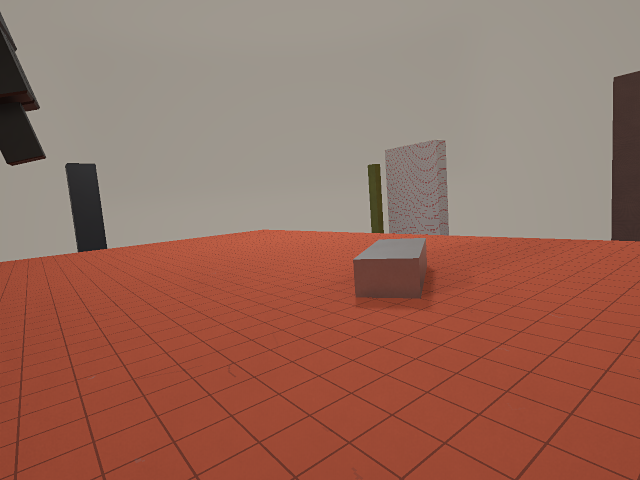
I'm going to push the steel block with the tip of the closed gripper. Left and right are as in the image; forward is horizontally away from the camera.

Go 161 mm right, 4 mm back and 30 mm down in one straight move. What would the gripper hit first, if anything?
Nothing
